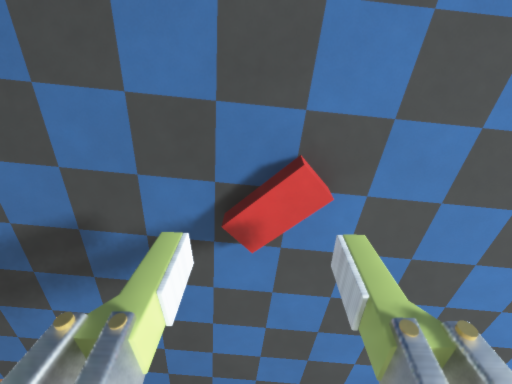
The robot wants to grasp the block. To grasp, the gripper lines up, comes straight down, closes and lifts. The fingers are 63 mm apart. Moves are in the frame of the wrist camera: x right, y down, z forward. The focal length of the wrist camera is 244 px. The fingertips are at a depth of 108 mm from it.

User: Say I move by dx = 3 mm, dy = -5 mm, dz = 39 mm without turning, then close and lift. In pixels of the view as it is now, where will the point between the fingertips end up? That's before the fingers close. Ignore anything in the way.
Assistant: [265, 225]

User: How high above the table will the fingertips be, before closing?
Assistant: 7 mm

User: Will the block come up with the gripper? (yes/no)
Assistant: yes

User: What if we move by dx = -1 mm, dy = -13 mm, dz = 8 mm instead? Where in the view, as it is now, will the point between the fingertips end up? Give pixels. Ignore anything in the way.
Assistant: [259, 217]

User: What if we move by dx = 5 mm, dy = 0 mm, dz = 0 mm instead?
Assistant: [272, 249]
